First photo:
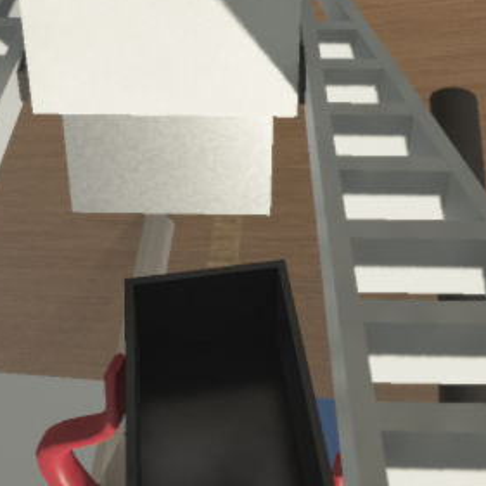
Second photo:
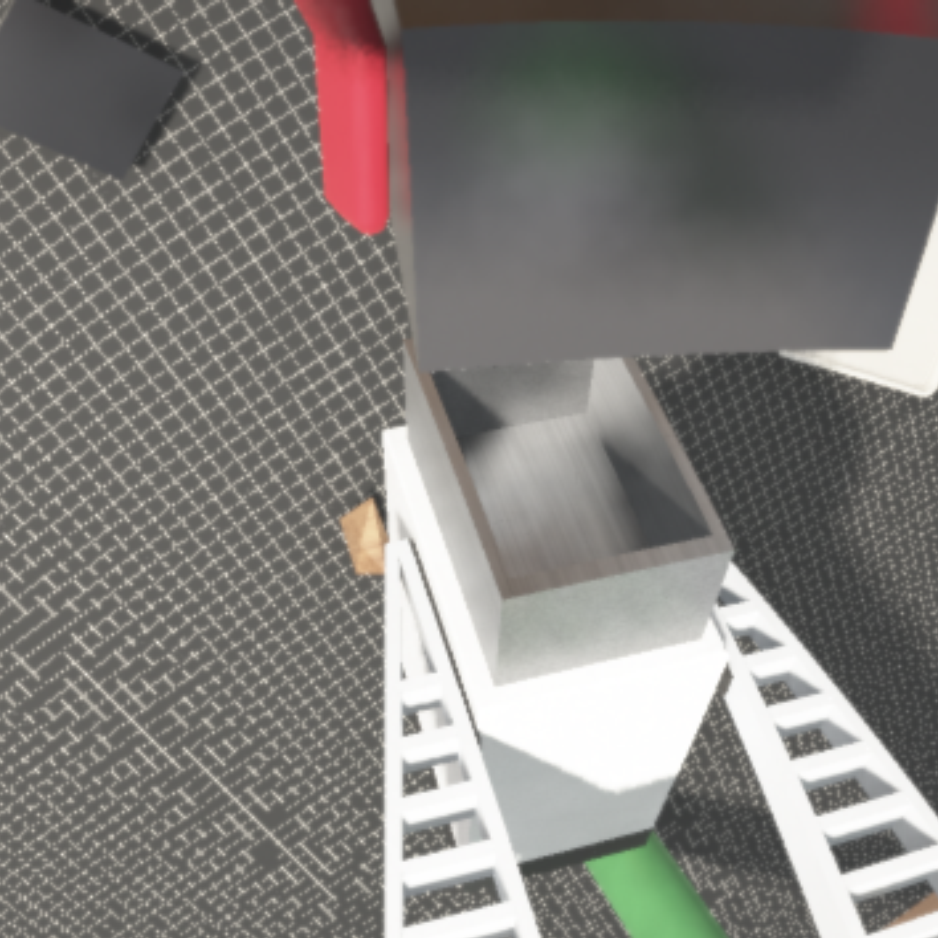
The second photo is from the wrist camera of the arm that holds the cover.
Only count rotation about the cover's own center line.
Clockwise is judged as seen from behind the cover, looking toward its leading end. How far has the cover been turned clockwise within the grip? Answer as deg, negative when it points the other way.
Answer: +30
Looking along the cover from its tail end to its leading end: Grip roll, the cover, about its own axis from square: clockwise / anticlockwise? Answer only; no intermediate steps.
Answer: clockwise
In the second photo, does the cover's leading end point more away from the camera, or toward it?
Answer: away
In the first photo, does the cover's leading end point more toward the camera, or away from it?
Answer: toward
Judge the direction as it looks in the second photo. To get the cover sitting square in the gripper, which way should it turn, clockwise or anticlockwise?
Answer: anticlockwise
